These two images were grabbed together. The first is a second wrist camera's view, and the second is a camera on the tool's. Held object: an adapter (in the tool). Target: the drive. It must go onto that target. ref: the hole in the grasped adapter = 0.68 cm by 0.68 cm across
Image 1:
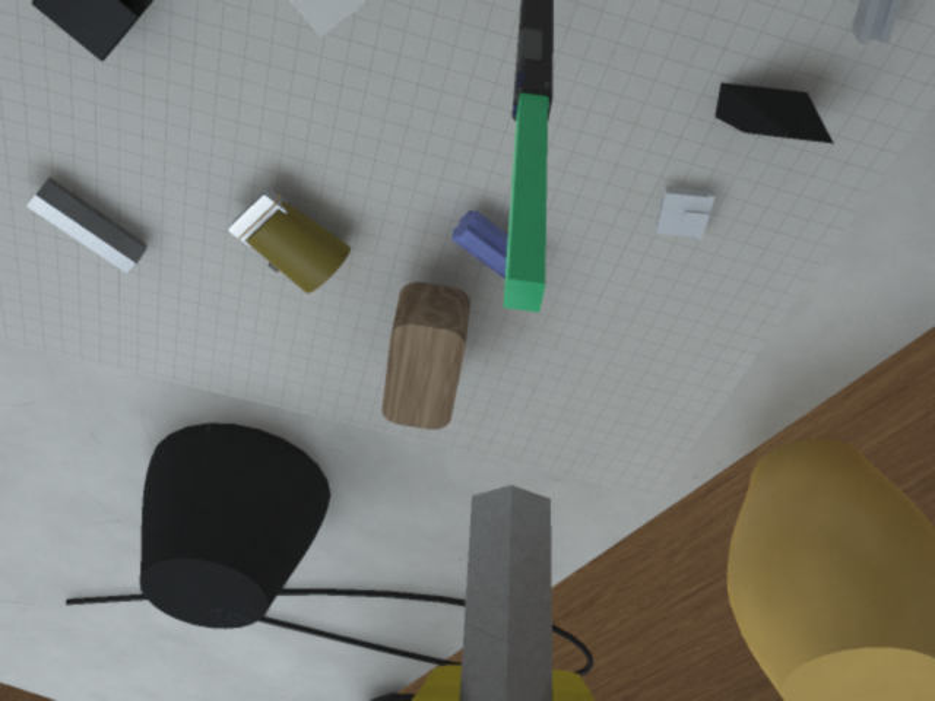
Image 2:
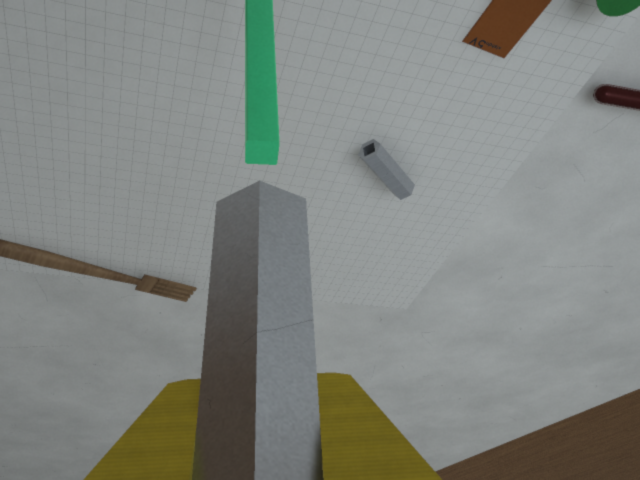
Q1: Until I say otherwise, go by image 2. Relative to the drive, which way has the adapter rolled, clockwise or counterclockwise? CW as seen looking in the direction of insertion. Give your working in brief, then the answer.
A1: Across its leading end, its midline runs from (219, 218) to (306, 215)
Matched to the drive, that would run from (219, 214) to (305, 219)
So it's rolled about 7° counterclockwise
Answer: counterclockwise
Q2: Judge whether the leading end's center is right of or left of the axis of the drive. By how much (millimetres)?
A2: left, 0.1 mm
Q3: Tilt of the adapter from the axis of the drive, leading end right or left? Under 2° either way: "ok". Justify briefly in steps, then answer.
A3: Leading end at (263, 217)
30 mm back along its center line: (260, 413)
If it were straight, that would be at (267, 426)
The difference has a component of 6.3 px left
At about 9.24 px/mm, that's 6.3 / 9.24 = 0.7 mm
Its tail end leans asin(0.7 / 30) = 1° that way, so its leading end points right
Answer: ok
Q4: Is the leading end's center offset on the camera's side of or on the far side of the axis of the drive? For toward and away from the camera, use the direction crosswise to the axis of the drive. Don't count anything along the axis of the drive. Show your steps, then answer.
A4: Image 2: leading end at (263, 217), drive at (262, 152)
Image 1: leading end at (511, 507), drive at (524, 295)
Let g be the gap along the axis, d the offset away from image 2's camera, and s the offset to the right in image 2
s ≈ -0.1 mm
In image 2 it looks 8.9 mm out along the axis: 0.7 g + 0.71 d = 8.9
In image 1 it looks 33.3 mm out along the axis: 0.63 g - 0.77 d - 0.03 s = 33.3
Solving: g = 30.9 mm, d = -17.9 mm
Answer: camera's side
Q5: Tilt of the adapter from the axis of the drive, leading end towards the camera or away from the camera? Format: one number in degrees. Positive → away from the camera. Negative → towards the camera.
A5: 7
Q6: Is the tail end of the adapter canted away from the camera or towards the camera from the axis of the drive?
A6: towards
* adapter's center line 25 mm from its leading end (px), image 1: (506, 665)
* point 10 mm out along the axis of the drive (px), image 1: (522, 335)
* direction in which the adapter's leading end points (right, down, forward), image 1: [0.05, -0.76, 0.65]
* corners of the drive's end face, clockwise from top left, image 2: (246, 140), (279, 141), (277, 165), (245, 163)
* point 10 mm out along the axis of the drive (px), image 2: (263, 191)
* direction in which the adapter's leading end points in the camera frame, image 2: [-0.06, -0.72, 0.69]
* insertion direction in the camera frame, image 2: [-0.07, -0.80, 0.60]
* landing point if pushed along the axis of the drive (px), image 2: (259, 77)
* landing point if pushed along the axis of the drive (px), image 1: (517, 371)
